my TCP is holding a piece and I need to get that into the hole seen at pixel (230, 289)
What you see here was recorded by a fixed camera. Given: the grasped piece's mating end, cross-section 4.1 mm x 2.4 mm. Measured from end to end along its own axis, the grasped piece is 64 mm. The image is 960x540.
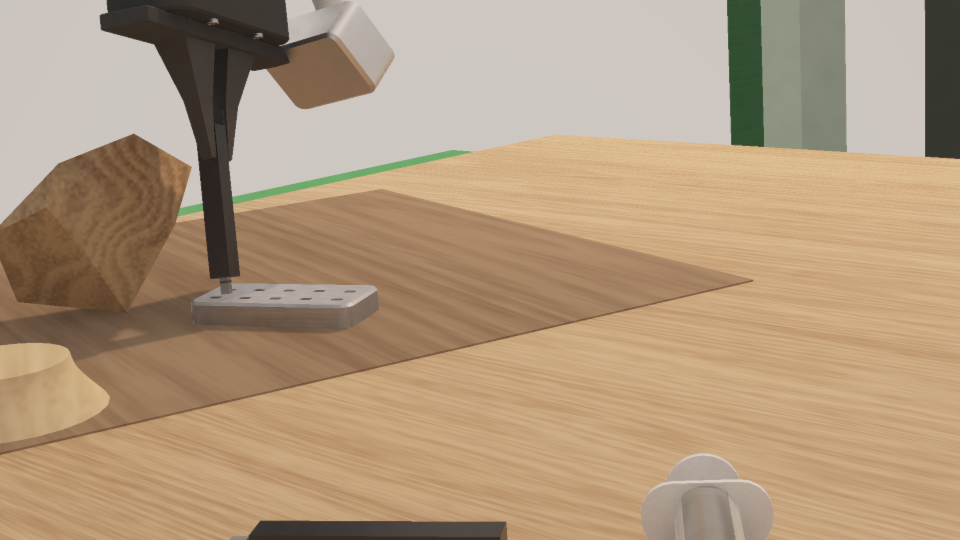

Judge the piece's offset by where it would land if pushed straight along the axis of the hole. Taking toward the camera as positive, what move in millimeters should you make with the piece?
-13 mm

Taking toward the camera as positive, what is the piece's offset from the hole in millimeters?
13 mm

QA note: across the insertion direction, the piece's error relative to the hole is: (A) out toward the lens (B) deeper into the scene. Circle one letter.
A

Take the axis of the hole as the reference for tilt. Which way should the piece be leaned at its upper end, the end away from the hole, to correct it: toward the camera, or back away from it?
Toward the camera

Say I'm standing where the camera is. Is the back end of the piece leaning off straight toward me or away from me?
Away

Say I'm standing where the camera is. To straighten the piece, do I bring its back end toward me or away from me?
Toward

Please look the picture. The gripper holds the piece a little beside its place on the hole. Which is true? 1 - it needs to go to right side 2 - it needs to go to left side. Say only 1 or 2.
1

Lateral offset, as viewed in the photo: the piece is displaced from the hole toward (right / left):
Left

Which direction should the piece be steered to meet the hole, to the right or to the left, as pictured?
It should be steered to the right.
